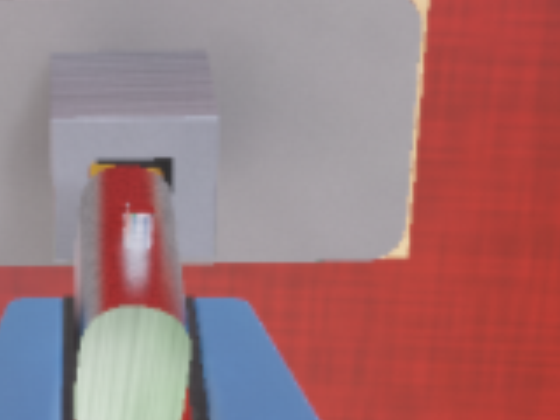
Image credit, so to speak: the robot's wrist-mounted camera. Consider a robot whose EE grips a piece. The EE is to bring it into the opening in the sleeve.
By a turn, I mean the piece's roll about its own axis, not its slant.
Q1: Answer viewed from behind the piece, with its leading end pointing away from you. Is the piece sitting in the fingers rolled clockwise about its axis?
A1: Yes
